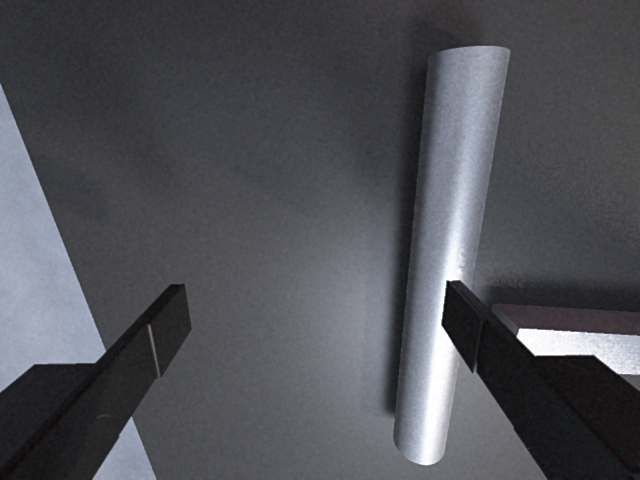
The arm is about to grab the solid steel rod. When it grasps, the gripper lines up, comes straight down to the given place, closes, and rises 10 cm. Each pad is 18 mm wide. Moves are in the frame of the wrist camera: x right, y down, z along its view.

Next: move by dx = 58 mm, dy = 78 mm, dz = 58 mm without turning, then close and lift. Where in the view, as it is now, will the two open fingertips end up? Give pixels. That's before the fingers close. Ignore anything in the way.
[342, 429] and [509, 426]

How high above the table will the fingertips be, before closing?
21 mm

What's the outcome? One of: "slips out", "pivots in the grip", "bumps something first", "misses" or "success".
slips out
